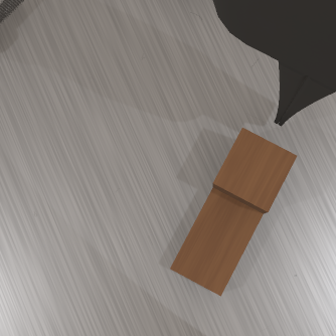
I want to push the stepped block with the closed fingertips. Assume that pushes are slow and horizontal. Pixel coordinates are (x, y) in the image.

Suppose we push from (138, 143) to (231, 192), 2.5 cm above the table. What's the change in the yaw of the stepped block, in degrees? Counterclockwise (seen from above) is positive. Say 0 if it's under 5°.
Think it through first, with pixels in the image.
In the image, it goes mostly right.
The center of mass is at (239, 198).
The push's line passes through the center of mass.
Pushing right, through the center of mass, slides it with almost no turn.
Answer: 0
